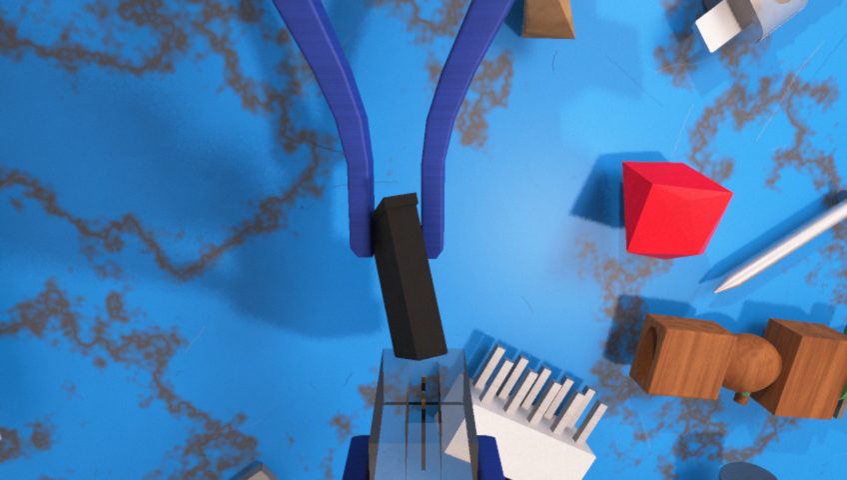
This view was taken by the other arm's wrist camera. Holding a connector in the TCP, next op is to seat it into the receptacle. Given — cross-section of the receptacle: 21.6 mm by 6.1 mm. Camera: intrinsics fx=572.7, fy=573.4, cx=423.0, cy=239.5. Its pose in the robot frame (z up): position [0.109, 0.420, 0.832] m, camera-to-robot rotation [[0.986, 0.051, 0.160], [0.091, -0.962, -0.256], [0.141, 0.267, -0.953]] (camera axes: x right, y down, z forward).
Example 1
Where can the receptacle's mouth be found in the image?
(423, 389)
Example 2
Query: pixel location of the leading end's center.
(419, 356)
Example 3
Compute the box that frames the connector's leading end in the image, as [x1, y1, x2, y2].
[394, 351, 448, 361]
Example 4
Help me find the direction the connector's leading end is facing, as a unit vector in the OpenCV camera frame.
[0.21, 0.97, -0.12]
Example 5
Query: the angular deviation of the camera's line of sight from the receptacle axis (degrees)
60
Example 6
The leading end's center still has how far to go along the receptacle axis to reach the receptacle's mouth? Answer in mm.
4.7 mm
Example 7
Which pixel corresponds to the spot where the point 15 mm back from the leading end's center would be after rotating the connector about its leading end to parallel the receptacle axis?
(419, 280)
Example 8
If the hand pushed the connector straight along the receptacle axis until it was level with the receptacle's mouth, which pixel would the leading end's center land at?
(419, 378)
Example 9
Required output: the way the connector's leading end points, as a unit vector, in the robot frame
[0.23, -0.88, 0.40]
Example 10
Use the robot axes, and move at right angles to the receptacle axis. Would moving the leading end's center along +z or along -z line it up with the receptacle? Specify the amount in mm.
3.9 mm +z
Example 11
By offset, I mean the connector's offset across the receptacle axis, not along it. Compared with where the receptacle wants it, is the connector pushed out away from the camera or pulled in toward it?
Pushed out
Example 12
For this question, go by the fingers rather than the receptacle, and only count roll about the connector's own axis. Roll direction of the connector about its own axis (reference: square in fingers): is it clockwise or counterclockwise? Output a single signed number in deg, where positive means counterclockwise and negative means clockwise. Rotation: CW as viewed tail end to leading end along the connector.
18
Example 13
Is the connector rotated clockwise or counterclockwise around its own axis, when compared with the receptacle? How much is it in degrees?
16° counterclockwise
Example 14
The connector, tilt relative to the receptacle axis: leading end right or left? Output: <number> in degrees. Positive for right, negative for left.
12
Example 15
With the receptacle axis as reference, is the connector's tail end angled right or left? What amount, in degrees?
12° left
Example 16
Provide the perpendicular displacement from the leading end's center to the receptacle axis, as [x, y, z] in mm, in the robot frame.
[0.2, 0.0, 3.9]
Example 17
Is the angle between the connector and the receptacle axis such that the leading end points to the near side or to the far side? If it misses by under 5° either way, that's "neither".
near side
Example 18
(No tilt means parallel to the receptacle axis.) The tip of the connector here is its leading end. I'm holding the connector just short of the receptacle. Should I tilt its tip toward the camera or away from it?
Away from the camera.
